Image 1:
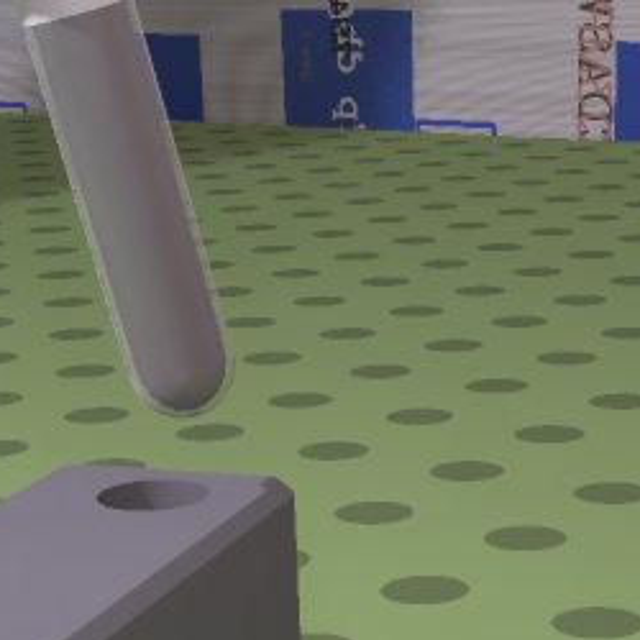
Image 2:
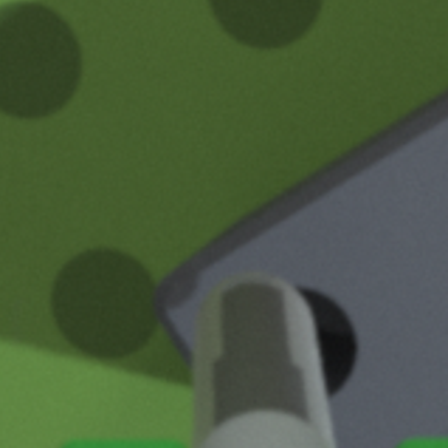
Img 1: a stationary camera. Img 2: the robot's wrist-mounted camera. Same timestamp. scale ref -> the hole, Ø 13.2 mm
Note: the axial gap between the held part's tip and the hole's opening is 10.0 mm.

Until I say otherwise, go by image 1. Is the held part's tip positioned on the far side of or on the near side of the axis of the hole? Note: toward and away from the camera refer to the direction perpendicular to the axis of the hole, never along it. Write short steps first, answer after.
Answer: Image 1: tip at (196, 414), hole at (153, 494)
Image 2: tip at (252, 315), hole at (297, 346)
Let g be the gap along the axis, d the offset away from image 1's camera, and s the offset to the right in image 1
s ≈ 5.5 mm
In image 1 it looks 8.8 mm out along the axis: 0.96 g + 0.27 d = 8.8
In image 2 it looks 0.1 mm out along the axis: 0.24 g + 0.97 d + 0.05 s = 0.1
Solving: g = 9.9 mm, d = -2.6 mm
Final answer: Near side
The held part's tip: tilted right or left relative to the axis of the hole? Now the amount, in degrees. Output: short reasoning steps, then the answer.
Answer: Tip at (196, 414)
30 mm back along its center line: (120, 155)
If it were straight, that would be at (180, 145)
The difference has a component of 60.7 px left
At about 9.23 px/mm, that's 60.7 / 9.23 = 6.6 mm
Its rear end leans asin(6.6 / 30) = 13° that way, so its tip points right
Final answer: Right, 13°
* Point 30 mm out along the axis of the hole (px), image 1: (135, 236)
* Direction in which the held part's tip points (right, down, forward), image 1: [0.25, 0.91, 0.34]
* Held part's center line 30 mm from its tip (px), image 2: (260, 415)
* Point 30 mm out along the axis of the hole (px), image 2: (252, 409)
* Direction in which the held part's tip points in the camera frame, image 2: [-0.12, -0.39, 0.91]
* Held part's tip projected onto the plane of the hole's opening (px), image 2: (268, 298)
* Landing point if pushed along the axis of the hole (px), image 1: (201, 498)
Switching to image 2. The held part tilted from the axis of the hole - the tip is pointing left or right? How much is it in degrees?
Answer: Left, 11°
